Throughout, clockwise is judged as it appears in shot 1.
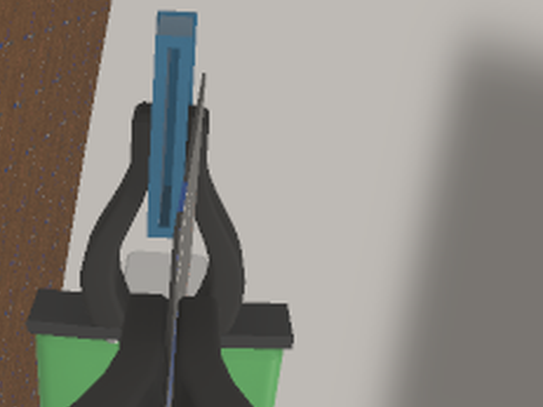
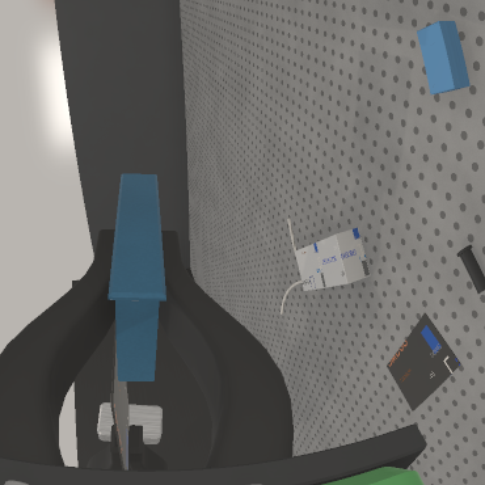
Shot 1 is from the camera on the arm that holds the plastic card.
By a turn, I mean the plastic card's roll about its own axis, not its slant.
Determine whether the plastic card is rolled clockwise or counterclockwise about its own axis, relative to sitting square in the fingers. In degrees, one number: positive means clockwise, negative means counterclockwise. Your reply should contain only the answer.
1
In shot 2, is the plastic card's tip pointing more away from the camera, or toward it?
Toward
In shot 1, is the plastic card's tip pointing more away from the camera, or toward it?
Away
